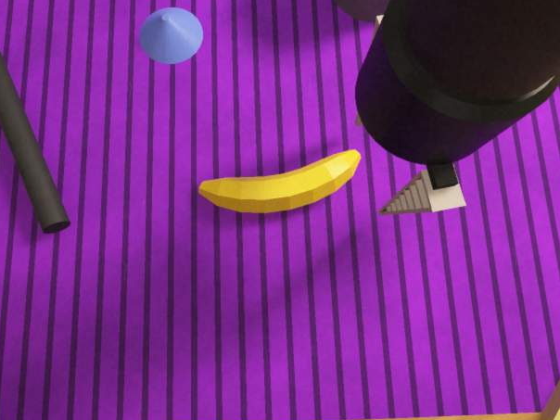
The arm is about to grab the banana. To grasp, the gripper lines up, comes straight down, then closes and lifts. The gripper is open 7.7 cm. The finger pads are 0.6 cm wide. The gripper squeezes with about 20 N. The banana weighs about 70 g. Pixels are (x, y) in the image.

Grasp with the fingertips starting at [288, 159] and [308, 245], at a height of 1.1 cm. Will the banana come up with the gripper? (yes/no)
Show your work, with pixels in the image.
Way in: clear.
The fingers overlap it by 1.7 cm from their tips.
Width at the pads: 3.1 cm
Once gripped, the pads press on it head-on.
Weight: about 70 g
Center of mass: [284, 186], 1.0 cm horizontally from the middle of where it's gripped
The pads can hold that.
Answer: yes
